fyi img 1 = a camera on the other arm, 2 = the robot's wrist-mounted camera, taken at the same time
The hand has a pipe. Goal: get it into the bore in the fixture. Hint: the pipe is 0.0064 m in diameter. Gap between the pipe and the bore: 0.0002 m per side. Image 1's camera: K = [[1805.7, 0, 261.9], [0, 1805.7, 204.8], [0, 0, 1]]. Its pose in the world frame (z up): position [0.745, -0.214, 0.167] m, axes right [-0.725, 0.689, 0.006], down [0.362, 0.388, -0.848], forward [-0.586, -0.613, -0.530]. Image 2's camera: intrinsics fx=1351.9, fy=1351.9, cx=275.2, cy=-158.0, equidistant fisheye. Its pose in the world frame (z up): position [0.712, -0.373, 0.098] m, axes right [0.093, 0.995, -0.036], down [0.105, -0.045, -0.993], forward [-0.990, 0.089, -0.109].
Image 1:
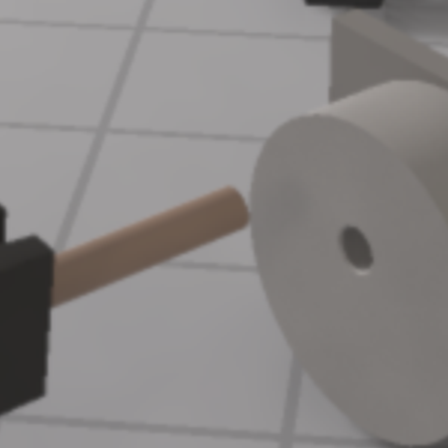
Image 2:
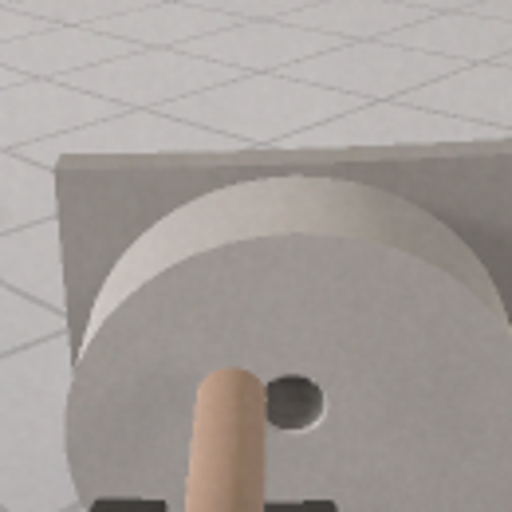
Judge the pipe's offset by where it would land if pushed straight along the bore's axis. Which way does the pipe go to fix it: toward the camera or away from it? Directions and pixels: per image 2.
Away from the camera, 10.9 mm.
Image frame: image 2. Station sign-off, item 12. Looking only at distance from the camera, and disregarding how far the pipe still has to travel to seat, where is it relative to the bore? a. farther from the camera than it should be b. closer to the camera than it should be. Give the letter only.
b
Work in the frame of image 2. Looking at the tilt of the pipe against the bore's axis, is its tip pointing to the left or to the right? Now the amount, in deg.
0.0 deg
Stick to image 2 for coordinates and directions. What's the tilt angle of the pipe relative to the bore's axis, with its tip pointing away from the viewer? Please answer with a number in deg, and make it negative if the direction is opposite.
0.0
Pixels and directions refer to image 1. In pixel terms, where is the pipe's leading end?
(234, 207)
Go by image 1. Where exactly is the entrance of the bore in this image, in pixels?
(355, 249)
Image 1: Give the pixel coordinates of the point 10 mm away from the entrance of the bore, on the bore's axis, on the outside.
(301, 273)
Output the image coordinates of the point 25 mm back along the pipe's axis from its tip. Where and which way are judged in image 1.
(82, 270)
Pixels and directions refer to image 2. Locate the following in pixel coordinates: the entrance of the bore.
(292, 405)
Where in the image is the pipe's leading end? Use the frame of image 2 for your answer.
(231, 397)
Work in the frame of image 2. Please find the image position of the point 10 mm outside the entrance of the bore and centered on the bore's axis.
(293, 454)
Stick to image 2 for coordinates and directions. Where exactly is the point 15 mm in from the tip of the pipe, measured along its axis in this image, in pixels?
(226, 486)
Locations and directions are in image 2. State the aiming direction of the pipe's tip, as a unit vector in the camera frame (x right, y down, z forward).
[0.00, -0.11, 0.99]
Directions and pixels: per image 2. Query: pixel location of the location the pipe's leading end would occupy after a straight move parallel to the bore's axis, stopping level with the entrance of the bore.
(236, 314)
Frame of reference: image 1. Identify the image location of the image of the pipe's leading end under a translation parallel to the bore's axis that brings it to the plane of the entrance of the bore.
(333, 167)
